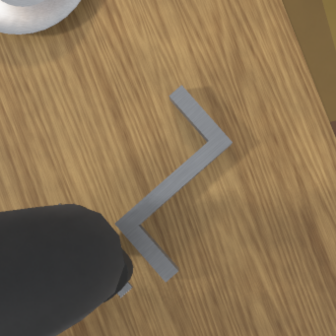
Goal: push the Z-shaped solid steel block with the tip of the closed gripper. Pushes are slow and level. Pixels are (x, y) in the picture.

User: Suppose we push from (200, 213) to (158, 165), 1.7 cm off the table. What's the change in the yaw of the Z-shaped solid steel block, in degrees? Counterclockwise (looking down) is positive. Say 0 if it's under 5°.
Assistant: 0
